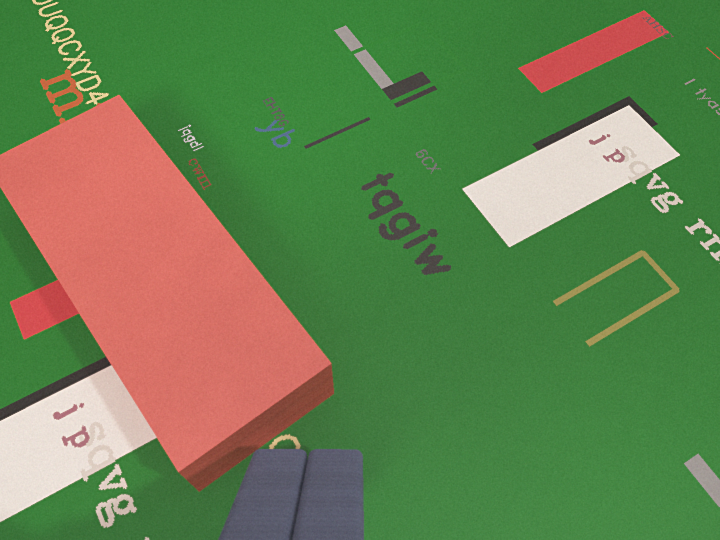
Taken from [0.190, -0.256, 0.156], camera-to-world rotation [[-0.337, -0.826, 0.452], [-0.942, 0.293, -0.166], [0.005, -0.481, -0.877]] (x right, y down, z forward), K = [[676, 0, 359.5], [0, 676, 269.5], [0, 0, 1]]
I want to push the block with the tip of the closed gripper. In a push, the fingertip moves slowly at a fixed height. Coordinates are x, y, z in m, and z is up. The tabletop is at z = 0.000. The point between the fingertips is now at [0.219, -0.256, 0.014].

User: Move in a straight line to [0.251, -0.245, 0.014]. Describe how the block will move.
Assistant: It slides along with almost no turn.

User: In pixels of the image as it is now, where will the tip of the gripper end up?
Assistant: [219, 363]

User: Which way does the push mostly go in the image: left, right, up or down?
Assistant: up

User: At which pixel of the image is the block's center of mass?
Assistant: [155, 275]
